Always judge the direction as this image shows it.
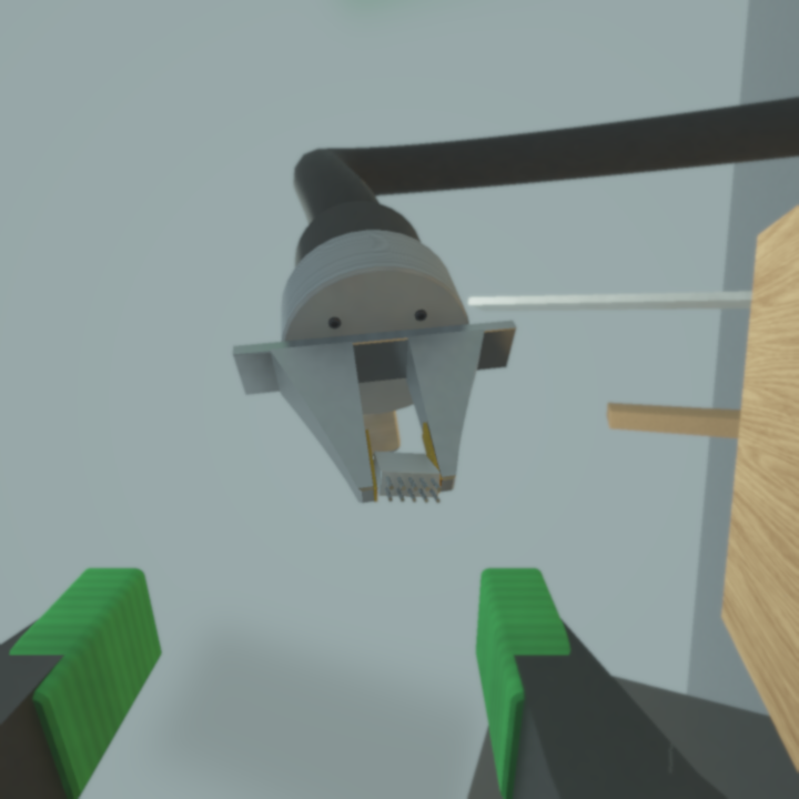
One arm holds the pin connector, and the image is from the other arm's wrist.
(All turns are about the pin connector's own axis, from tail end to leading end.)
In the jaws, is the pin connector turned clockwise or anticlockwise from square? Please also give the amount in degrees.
Clockwise, 10°
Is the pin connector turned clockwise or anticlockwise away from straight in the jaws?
Clockwise
